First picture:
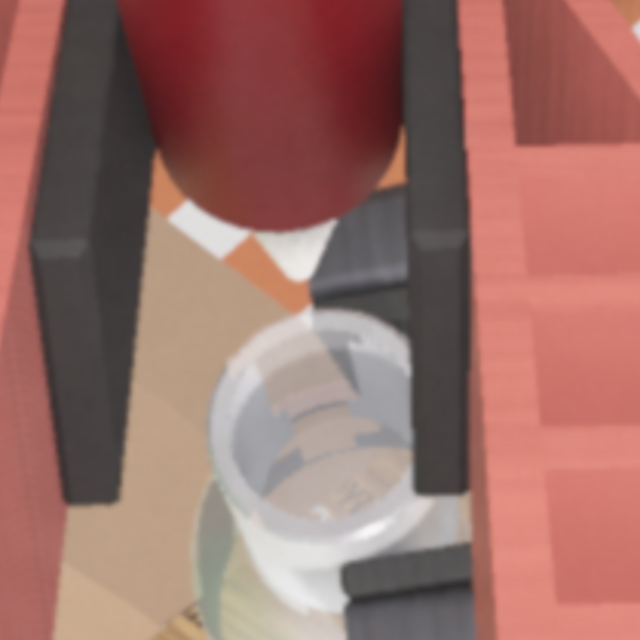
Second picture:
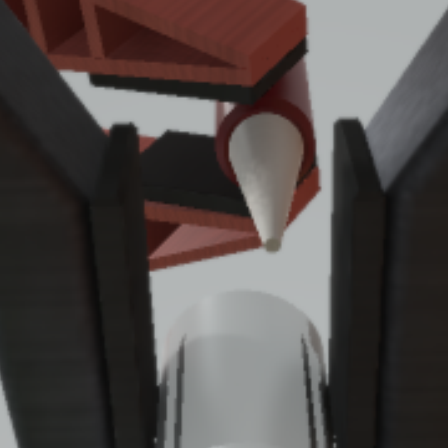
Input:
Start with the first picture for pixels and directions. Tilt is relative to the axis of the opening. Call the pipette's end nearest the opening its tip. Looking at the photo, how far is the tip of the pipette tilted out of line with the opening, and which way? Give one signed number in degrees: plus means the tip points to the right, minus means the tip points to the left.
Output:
-2.3°

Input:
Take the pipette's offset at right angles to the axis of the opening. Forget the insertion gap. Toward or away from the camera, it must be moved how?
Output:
Toward the camera

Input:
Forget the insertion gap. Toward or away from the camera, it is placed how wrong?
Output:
Too far away from the camera

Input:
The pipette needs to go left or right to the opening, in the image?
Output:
Left
